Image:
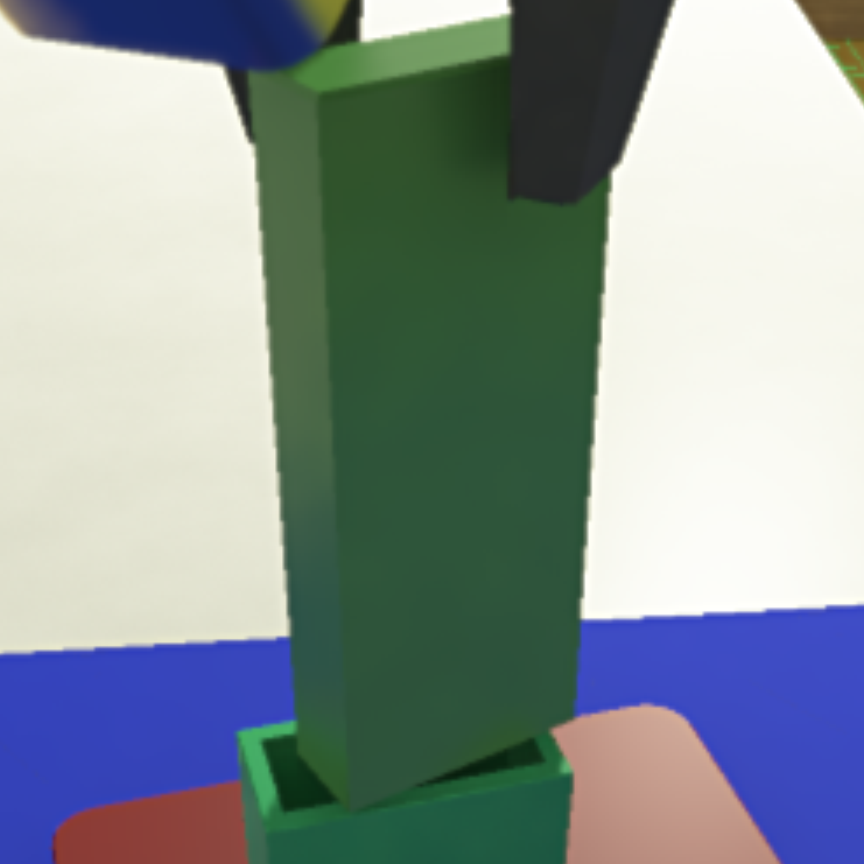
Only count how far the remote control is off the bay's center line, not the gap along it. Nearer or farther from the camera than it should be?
farther

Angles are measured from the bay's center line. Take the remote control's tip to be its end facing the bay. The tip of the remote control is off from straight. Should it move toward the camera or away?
away

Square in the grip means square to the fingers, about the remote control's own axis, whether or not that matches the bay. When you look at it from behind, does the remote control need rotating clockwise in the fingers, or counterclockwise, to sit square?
counterclockwise

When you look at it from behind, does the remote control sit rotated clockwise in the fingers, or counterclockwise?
clockwise

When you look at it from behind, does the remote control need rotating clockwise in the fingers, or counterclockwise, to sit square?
counterclockwise

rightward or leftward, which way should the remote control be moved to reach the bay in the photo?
leftward

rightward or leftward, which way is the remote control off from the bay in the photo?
rightward

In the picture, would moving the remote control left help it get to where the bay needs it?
Yes

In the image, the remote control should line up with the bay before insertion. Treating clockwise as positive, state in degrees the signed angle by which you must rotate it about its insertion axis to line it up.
+15.7°
